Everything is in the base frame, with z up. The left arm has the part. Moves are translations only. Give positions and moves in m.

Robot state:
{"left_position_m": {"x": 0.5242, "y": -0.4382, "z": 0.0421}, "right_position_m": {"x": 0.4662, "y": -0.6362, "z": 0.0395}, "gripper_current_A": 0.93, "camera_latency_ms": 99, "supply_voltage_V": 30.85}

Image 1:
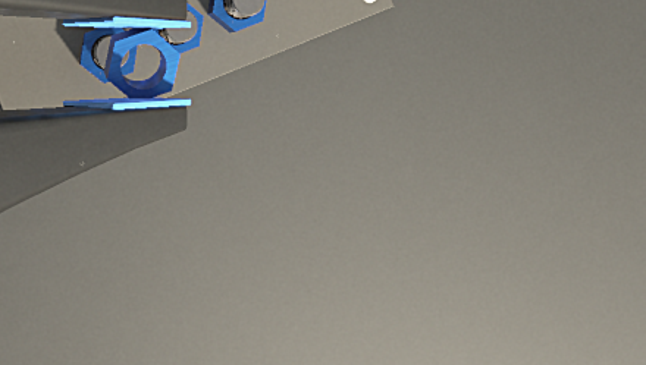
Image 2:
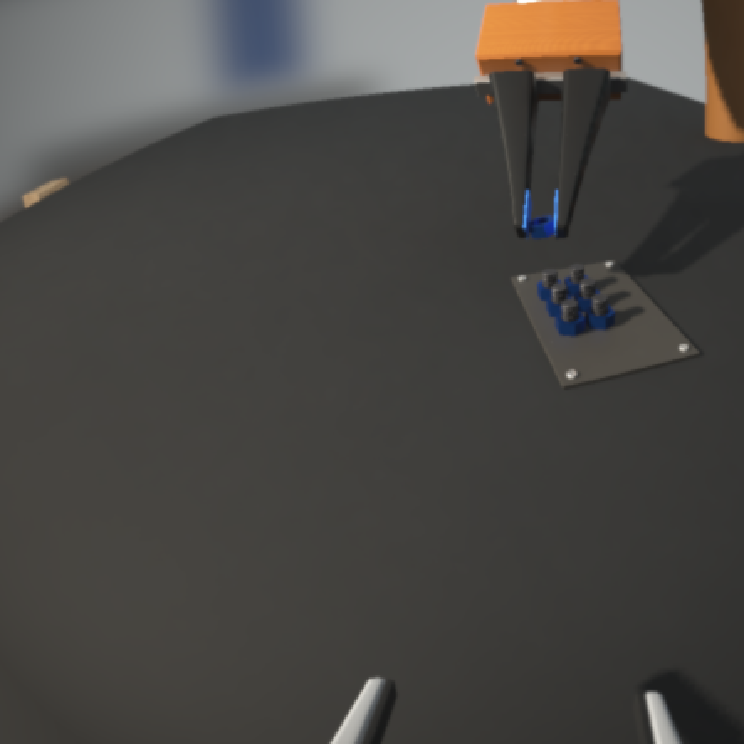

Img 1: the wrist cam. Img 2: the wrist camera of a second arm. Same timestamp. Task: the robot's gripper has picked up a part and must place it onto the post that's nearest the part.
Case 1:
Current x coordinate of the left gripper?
0.5242 m
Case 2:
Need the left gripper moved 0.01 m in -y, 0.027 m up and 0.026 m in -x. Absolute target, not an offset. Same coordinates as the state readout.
{"x": 0.4982, "y": -0.4482, "z": 0.0691}
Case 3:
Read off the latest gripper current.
0.93 A
